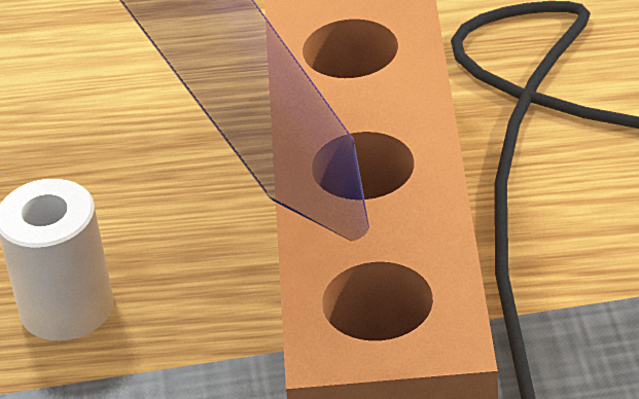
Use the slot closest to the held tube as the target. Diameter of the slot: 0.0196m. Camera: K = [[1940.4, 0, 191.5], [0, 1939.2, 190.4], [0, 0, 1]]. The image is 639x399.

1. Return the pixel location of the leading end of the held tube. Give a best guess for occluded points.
[358, 232]
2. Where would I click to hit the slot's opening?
[377, 300]
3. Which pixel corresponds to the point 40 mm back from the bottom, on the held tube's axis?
[228, 56]
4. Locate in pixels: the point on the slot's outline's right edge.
[432, 296]
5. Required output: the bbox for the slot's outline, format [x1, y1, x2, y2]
[322, 261, 432, 340]
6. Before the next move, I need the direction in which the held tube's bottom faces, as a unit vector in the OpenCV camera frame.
[0.56, 0.71, 0.43]
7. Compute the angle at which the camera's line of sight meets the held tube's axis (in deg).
61°
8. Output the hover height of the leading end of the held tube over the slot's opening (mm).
20.9 mm
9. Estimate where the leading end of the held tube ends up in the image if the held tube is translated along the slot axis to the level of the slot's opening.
[365, 318]
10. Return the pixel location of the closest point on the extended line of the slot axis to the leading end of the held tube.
[370, 214]
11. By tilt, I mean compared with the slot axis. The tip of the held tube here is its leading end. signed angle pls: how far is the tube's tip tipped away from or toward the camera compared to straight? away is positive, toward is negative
-10°
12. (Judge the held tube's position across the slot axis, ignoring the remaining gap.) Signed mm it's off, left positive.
2.3 mm
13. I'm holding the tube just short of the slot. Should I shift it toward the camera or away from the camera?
I should shift it away from the camera.
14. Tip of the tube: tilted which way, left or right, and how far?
27° to the right
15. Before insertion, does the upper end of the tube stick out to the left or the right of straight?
left
